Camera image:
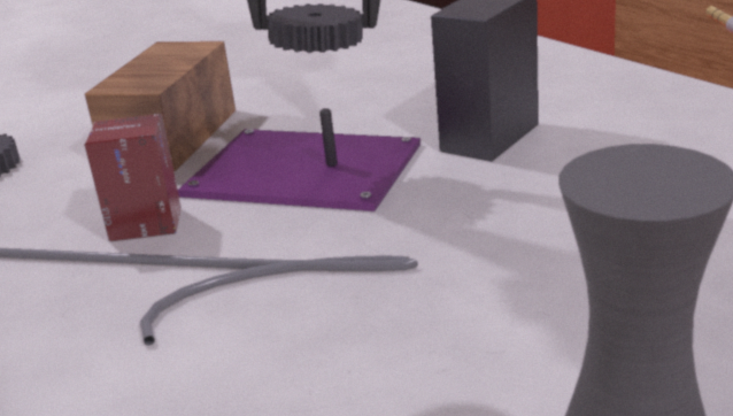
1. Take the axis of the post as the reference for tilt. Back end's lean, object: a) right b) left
a
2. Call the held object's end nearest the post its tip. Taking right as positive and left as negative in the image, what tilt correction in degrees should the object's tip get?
5°
